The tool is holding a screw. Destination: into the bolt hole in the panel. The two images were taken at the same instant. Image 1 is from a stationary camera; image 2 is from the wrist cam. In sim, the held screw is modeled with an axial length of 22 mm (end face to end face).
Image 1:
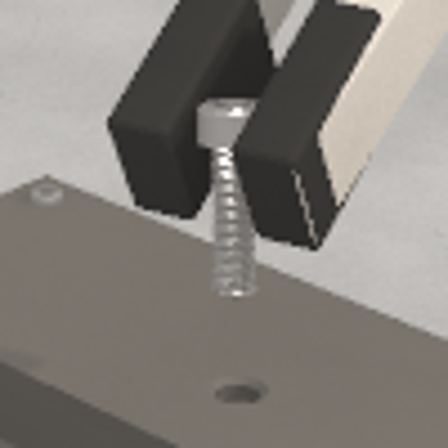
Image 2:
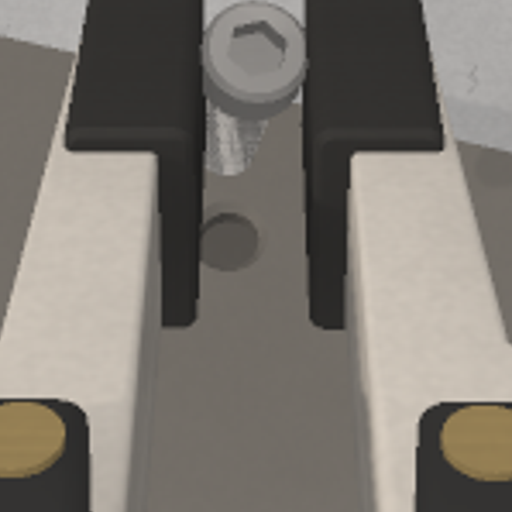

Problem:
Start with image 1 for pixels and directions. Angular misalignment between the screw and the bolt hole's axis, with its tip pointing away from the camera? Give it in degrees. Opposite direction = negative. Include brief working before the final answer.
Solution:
If it were straight, the screw would be seen about 63° from end-on
It's seen about 75° from end-on
Its upper end leans 75 - 63 = 12° farther from the camera, so its tip points closer to the camera
Final answer: -12

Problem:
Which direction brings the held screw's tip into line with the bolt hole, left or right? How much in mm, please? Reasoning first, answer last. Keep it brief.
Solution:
Tip at [234, 291], bolt hole at [237, 389]
Gap along the axis ≈ 13.4 mm
Pushed straight in, it lands at [233, 395]
Its miss has a component of 4.6 px left
Scale that way ≈ 8.79 px/mm
Offset = 4.6 / 8.79 = 0.5 mm
Final answer: 0.5 mm right

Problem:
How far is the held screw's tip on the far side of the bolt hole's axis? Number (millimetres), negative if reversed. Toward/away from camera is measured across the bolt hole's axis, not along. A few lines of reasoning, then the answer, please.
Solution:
Image 1: tip at [234, 291], bolt hole at [237, 389]
Image 2: tip at [225, 148], bolt hole at [228, 235]
Let g be the gap along the axis, d the offset away from image 1's camera, and s the offset to the right in image 1
s ≈ -0.5 mm
In image 1 it looks 11.2 mm out along the axis: 0.88 g + 0.48 d = 11.2
In image 2 it looks 7.2 mm out along the axis: 0.44 g - 0.82 d - 0.38 s = 7.2
Solving: g = 13.5 mm, d = -1.3 mm
Final answer: -1.3
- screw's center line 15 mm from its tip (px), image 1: [232, 164]
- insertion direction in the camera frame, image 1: [0.07, 0.93, 0.37]
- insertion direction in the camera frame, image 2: [0.01, 0.51, 0.86]
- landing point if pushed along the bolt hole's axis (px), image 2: [227, 221]
